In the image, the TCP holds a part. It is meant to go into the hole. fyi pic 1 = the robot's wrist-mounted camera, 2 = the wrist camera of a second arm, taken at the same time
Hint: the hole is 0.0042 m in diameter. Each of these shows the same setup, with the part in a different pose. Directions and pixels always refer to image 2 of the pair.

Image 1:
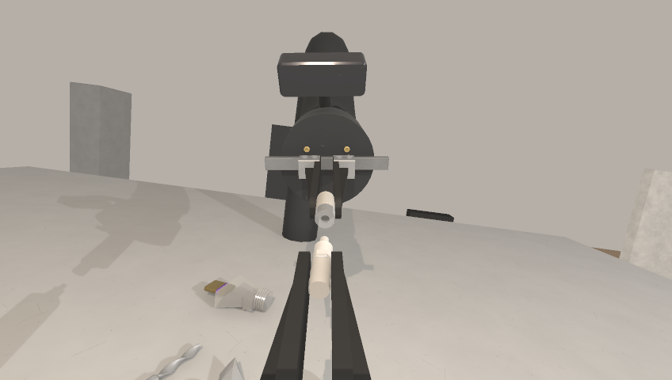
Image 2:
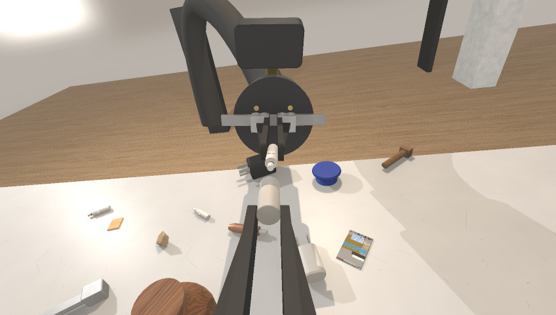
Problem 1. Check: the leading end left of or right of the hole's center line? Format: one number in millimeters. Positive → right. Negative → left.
0.0

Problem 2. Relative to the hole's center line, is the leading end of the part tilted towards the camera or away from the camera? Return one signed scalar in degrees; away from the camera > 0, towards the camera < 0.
0

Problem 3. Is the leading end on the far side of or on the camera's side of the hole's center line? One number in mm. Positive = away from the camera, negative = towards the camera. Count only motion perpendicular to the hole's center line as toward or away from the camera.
0.0

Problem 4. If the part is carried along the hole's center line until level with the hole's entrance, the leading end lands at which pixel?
x=269, y=185

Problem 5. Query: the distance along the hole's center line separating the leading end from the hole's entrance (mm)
19.4 mm

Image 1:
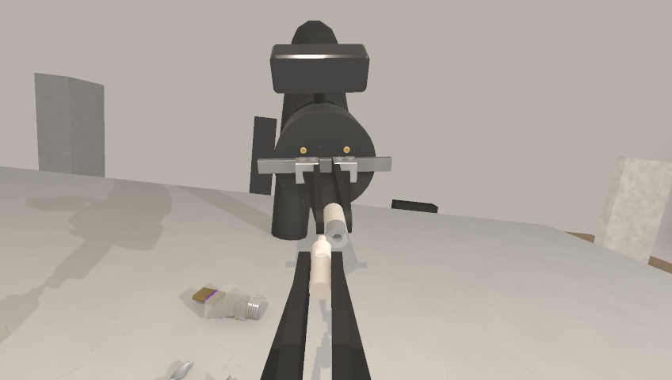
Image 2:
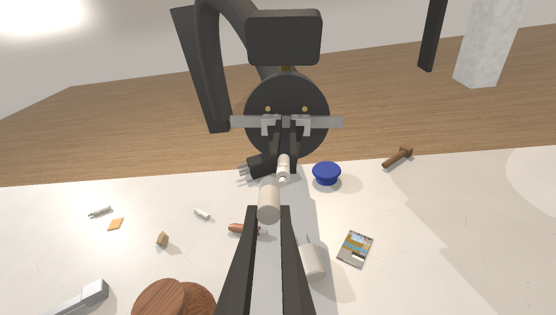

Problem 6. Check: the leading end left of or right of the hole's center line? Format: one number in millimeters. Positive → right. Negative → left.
6.4

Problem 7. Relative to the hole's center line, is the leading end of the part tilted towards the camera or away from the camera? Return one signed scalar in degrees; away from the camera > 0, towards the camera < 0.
0

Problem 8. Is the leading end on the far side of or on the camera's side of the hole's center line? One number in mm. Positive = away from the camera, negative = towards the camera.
-0.2

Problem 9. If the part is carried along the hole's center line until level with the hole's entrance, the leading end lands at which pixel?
x=282, y=184

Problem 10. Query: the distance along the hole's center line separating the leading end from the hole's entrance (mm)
0.3 mm

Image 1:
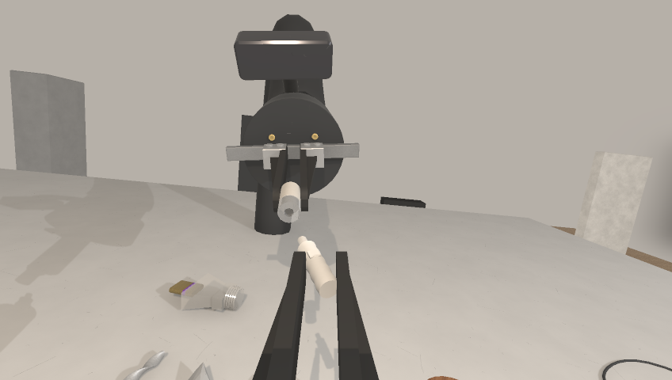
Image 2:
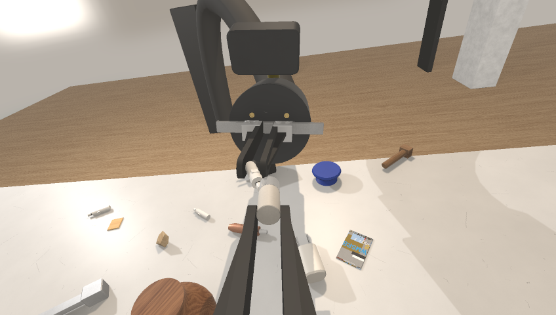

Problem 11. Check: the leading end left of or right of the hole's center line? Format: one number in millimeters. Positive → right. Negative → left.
-4.5

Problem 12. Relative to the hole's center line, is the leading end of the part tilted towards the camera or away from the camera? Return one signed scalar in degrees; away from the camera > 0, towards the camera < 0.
-2

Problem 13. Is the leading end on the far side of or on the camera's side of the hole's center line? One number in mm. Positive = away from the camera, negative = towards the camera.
8.4

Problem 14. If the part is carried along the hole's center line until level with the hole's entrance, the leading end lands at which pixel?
x=259, y=198

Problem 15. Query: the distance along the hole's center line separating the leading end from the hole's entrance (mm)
9.8 mm

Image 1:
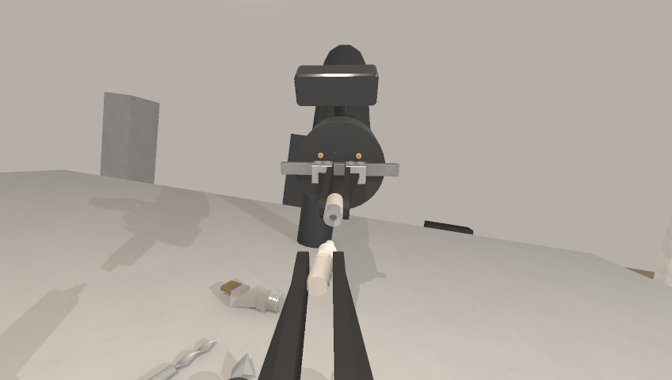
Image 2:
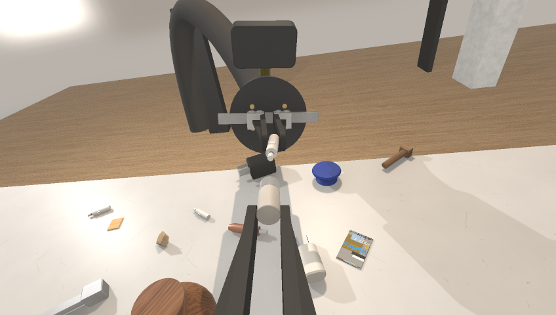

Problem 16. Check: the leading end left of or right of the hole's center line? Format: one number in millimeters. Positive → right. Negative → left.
-0.2

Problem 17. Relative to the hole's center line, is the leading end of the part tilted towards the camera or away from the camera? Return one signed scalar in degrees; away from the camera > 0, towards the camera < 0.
4

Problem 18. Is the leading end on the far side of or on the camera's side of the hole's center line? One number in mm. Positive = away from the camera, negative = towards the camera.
-1.5

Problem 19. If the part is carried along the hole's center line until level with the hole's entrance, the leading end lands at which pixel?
x=269, y=182

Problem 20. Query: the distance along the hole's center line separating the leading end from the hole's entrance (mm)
30.1 mm

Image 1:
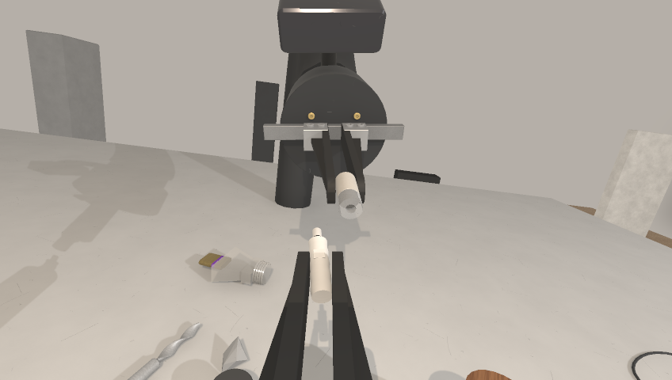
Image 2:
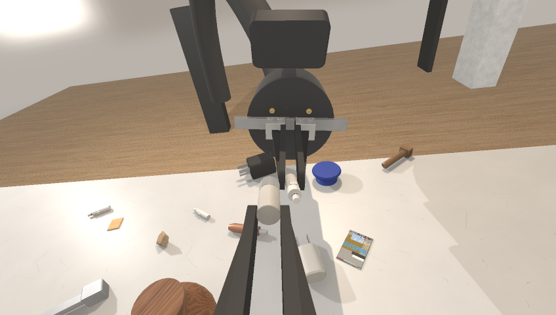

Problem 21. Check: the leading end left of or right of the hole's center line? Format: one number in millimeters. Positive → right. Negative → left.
13.3

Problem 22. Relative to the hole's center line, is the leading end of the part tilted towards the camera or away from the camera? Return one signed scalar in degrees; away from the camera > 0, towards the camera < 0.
-7

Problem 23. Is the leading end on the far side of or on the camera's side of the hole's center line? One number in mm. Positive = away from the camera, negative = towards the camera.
10.9

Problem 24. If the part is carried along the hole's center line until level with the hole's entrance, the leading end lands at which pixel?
x=296, y=202

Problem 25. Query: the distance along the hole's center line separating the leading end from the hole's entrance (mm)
0.8 mm

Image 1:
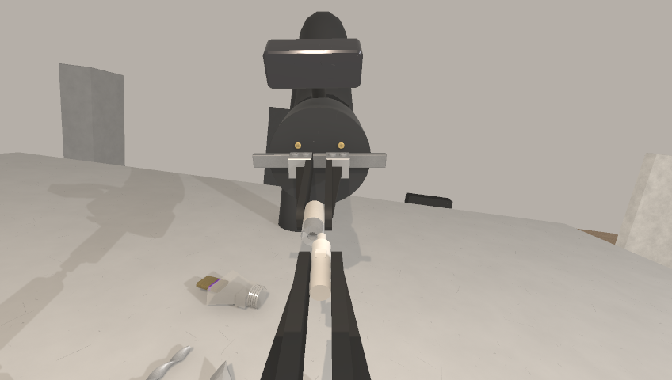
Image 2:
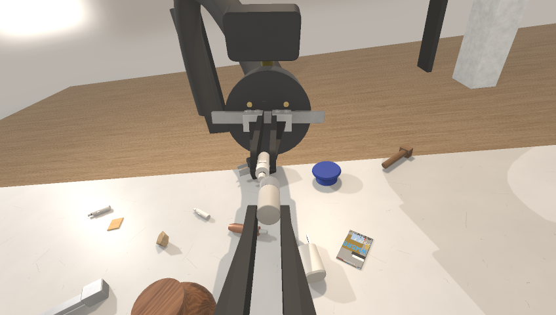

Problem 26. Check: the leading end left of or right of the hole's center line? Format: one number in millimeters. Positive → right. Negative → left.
-4.2

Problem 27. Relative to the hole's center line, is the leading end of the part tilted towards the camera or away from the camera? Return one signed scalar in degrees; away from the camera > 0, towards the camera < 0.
-2

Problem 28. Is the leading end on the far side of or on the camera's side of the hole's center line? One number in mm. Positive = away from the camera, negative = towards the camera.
-1.3

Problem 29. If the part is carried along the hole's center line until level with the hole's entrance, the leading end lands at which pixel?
x=261, y=182

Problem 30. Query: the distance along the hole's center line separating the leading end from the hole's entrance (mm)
2.7 mm
